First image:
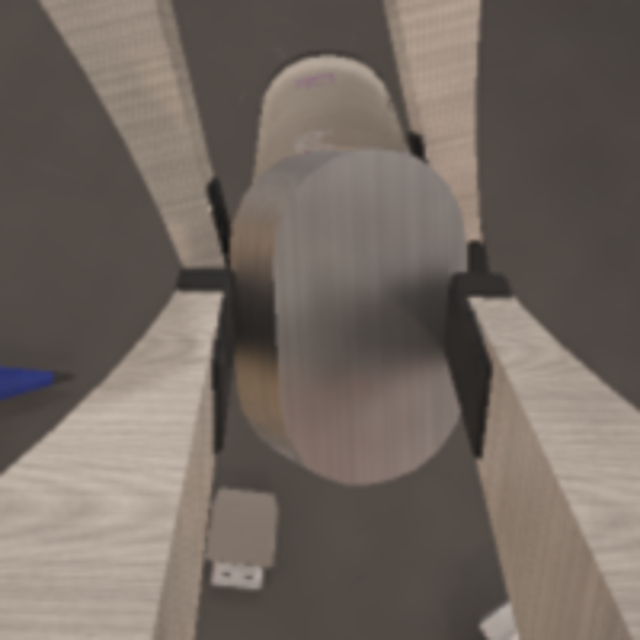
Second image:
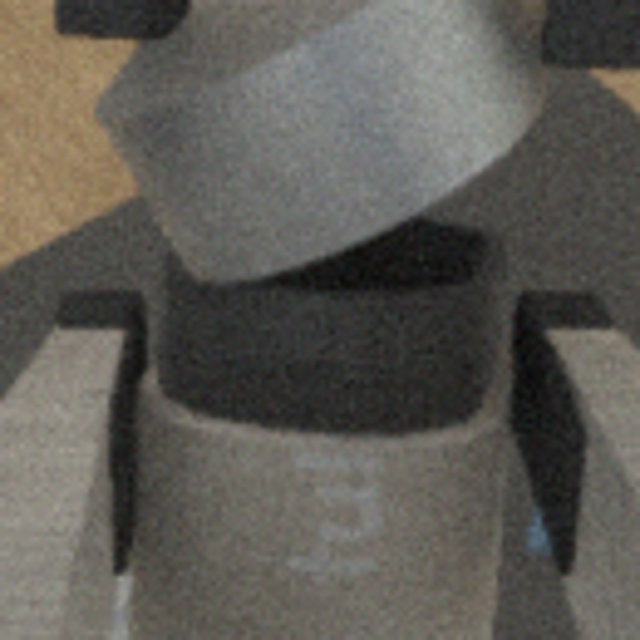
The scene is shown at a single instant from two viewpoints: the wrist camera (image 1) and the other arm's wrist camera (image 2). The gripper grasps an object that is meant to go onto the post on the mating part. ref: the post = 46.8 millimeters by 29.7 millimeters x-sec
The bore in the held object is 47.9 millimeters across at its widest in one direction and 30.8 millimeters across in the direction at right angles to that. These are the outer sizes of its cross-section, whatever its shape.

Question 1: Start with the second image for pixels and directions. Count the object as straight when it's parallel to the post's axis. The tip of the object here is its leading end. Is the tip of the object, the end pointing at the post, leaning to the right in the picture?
Yes

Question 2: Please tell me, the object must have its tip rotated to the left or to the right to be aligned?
To the left.

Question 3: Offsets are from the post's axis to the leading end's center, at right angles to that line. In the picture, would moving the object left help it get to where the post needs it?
Yes

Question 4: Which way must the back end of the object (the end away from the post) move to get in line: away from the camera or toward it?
Away from the camera

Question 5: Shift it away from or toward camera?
Away

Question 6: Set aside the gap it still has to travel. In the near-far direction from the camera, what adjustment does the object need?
Move it farther from the camera.
